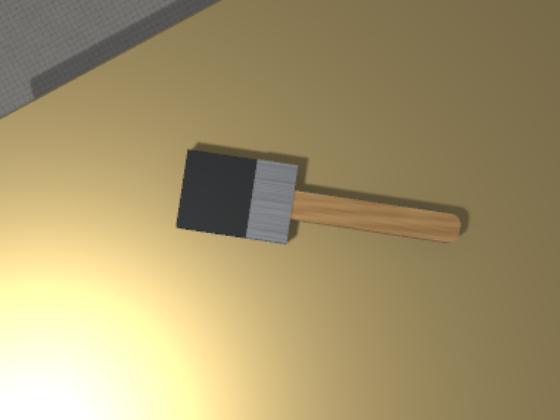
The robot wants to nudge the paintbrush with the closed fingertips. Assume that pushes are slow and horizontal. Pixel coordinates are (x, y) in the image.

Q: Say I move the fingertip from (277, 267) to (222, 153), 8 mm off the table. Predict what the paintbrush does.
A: It slides, and turns clockwise by about 25° (seen from above).
